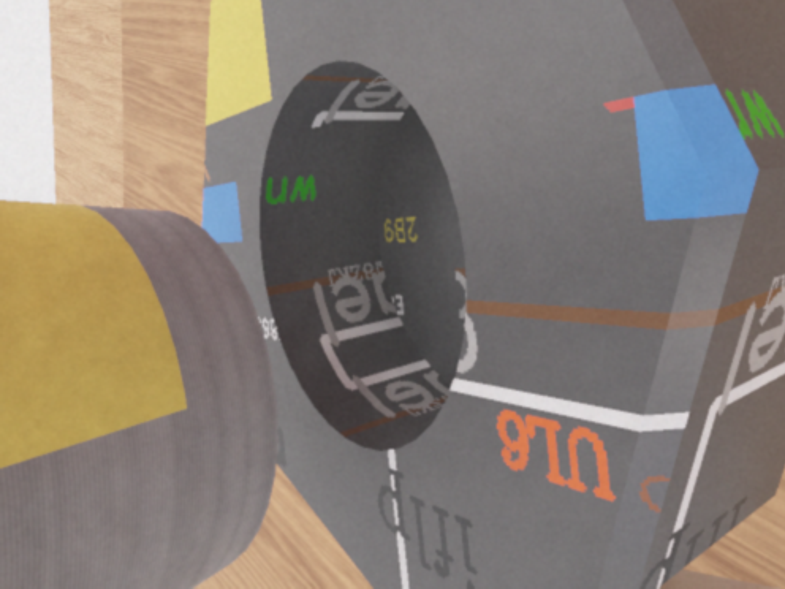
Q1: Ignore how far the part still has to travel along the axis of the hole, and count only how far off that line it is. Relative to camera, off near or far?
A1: Far
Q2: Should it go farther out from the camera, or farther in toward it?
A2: Farther in toward the camera, 13.2 mm.
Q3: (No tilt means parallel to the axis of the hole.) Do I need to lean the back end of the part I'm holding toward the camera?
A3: No.
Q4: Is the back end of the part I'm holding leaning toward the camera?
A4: Yes.
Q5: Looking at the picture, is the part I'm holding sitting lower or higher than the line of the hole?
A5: lower
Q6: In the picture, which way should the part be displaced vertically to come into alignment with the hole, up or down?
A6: Up
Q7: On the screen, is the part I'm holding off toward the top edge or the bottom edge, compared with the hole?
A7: bottom
